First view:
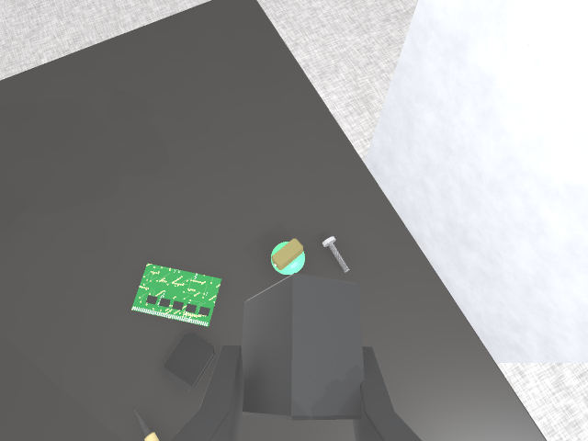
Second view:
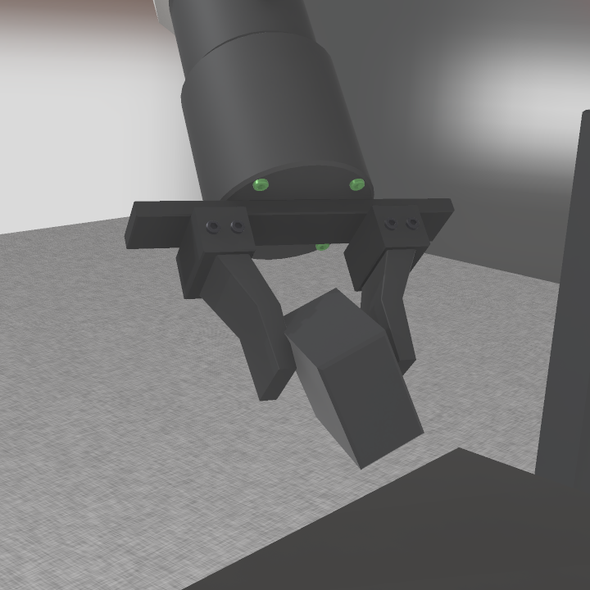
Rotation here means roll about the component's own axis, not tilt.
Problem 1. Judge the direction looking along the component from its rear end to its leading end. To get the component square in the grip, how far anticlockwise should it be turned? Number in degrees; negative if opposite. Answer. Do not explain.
27.3

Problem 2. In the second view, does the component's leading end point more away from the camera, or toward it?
Toward

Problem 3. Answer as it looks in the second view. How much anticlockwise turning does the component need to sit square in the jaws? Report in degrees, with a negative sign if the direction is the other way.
-27.3

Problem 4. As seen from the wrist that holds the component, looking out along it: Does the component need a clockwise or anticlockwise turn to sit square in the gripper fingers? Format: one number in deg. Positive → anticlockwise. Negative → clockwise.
27.3

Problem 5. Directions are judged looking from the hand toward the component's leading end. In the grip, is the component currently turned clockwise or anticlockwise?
Clockwise
